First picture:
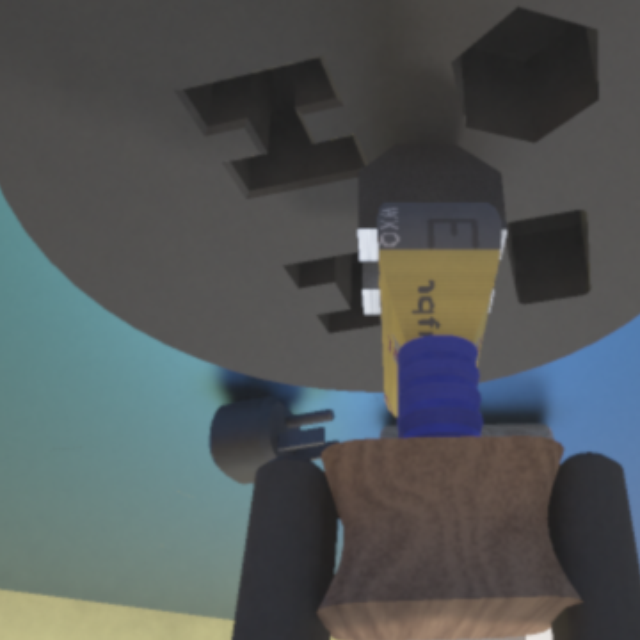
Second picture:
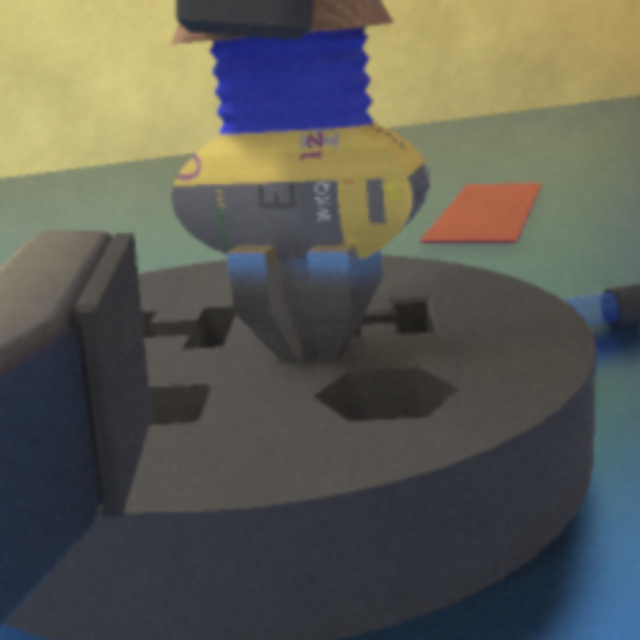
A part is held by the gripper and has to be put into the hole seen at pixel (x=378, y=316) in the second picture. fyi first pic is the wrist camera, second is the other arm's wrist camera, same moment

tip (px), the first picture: x=425, y=167
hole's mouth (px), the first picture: x=280, y=135
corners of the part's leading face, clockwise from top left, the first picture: x=395, y=144, x=457, y=144, x=452, y=189, x=395, y=188
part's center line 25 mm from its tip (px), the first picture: x=430, y=278
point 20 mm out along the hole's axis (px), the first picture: x=273, y=224
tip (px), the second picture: x=316, y=352
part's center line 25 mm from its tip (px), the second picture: x=305, y=233
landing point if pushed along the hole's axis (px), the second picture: x=316, y=356
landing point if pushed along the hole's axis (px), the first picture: x=425, y=164
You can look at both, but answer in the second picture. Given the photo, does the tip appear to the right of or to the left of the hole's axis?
left
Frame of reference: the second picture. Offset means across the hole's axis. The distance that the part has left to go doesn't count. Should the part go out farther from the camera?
Yes
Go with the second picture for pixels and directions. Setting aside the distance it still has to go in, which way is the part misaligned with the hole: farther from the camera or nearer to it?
Nearer
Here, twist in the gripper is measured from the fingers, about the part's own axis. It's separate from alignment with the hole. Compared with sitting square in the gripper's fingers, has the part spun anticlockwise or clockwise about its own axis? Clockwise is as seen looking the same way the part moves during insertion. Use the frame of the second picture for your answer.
clockwise
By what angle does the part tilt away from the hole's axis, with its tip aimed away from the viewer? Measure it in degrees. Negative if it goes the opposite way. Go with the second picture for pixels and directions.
0
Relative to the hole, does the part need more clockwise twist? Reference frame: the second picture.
No.
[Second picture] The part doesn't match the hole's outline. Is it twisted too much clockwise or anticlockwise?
clockwise
